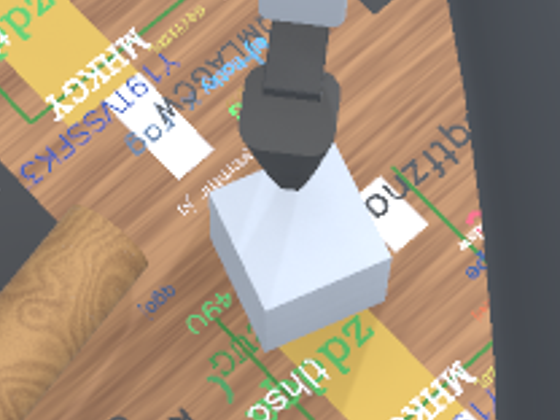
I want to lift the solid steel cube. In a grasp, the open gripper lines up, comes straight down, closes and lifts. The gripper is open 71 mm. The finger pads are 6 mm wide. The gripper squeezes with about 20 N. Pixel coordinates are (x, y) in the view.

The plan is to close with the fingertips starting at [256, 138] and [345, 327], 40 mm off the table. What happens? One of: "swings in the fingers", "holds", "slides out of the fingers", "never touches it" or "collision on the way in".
holds
